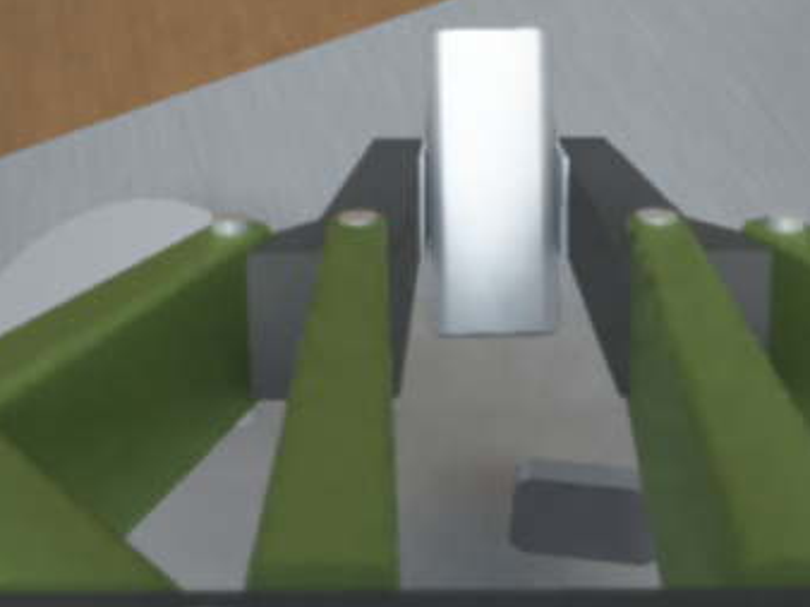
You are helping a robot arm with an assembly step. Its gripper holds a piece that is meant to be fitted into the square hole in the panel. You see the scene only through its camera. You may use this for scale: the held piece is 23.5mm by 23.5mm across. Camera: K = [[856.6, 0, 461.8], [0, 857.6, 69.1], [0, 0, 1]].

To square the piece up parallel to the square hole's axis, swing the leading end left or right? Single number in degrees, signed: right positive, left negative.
-3.2
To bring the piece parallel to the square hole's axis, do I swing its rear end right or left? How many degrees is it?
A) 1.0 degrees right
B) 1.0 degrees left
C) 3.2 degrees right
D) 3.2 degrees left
C
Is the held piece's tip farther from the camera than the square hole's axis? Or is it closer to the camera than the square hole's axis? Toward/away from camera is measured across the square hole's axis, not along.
farther
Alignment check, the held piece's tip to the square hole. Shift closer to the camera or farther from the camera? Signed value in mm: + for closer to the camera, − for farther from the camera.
21
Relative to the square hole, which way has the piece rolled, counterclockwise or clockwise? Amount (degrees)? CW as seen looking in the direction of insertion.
counterclockwise, 9.2 degrees
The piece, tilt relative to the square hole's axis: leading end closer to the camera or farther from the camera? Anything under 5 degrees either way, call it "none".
closer
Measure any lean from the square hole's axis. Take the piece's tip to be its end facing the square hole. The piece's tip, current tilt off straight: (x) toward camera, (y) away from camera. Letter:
x
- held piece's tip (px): [492, 323]
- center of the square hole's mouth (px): [582, 507]
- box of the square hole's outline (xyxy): [503, 456, 663, 568]
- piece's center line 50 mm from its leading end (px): [487, 57]
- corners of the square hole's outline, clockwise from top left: [516, 456], [651, 469], [663, 568], [503, 550]
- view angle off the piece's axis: 77.2 degrees
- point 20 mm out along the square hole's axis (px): [587, 395]
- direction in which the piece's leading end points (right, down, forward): [0.02, 1.00, -0.07]
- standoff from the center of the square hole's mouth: 21 mm
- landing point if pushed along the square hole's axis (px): [490, 427]
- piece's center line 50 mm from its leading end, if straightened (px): [498, 60]
